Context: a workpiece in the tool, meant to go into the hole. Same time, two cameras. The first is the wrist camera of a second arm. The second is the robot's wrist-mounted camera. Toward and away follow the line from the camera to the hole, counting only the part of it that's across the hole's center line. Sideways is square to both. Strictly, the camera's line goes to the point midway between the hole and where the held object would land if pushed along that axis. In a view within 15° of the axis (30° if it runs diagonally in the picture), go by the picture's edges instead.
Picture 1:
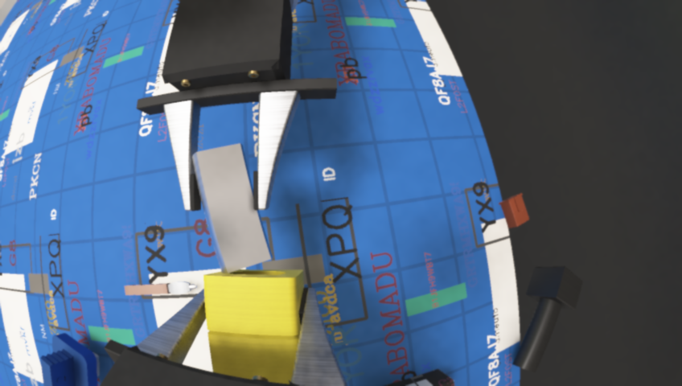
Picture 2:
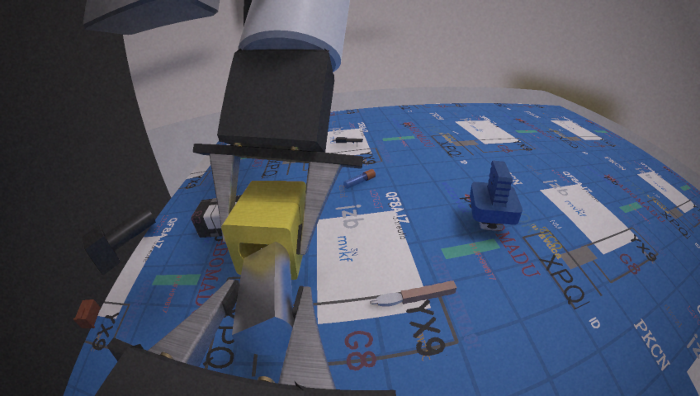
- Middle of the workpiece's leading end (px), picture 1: [247, 264]
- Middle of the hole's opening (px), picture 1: [257, 273]
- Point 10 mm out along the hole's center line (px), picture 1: [257, 252]
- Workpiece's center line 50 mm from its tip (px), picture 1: [220, 164]
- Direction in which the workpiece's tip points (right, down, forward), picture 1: [0.27, 0.96, -0.02]
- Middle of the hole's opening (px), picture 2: [260, 254]
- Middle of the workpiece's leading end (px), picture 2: [266, 259]
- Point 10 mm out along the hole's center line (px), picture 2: [255, 266]
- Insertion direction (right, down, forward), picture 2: [0.03, -0.53, 0.85]
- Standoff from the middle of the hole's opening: 4.1 mm
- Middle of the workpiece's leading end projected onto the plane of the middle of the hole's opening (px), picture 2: [268, 254]
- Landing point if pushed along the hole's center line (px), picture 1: [247, 272]

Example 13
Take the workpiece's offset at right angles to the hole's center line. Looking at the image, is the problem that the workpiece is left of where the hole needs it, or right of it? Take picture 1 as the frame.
It's left of it.

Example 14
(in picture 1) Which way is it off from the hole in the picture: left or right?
Left

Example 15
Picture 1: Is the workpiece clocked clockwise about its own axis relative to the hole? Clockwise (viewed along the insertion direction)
No

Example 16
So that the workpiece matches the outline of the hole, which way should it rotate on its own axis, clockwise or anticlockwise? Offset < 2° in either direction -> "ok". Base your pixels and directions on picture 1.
Clockwise

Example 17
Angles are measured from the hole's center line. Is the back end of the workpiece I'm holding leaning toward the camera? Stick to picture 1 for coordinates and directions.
Yes.

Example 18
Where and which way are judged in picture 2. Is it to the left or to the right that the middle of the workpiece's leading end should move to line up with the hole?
Left

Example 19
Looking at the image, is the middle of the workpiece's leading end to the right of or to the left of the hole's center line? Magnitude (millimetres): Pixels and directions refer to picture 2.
Right, 4.7 mm
